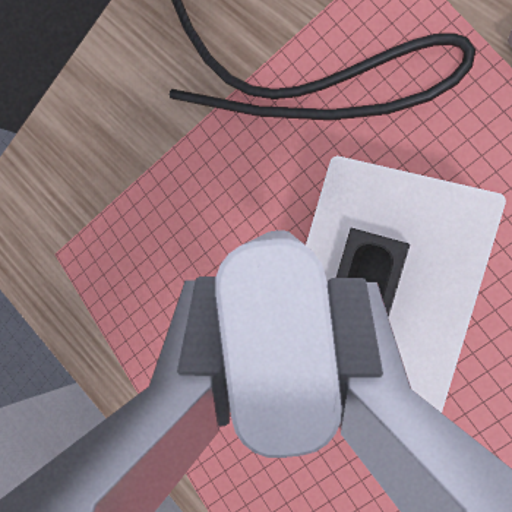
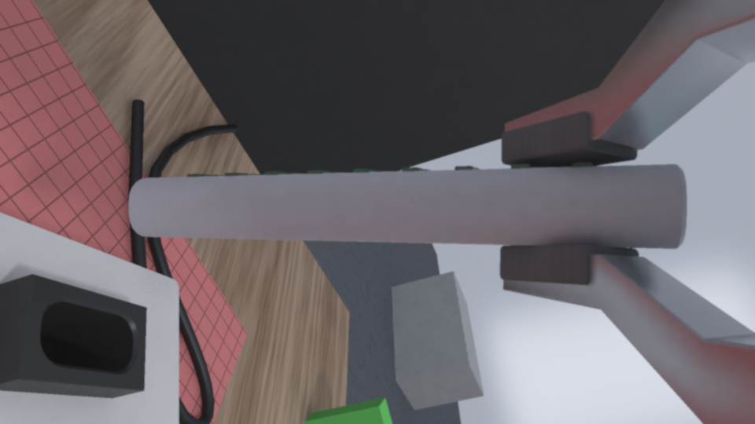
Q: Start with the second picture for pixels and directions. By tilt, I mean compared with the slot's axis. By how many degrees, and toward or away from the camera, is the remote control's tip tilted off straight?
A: 8 degrees, away from the camera.

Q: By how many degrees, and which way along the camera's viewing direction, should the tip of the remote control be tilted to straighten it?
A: 8° toward the camera

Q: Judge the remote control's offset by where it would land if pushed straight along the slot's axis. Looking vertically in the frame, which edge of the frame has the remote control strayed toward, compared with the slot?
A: The top edge

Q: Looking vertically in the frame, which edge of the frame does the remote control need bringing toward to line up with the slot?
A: The bottom edge

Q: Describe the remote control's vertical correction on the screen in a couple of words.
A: Move it down

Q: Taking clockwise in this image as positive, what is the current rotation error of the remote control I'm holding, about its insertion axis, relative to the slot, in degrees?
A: -23°

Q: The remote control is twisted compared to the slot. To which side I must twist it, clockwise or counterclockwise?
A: Clockwise

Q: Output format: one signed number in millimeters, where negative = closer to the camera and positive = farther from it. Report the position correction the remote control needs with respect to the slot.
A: -11

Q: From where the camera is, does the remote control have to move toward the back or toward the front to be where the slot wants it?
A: front

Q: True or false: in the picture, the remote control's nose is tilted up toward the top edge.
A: True

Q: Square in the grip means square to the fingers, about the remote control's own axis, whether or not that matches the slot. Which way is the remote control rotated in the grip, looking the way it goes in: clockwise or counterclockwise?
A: counterclockwise

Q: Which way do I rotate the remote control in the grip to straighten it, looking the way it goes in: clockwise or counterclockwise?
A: clockwise

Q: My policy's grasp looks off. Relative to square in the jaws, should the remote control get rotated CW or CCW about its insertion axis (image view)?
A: CW
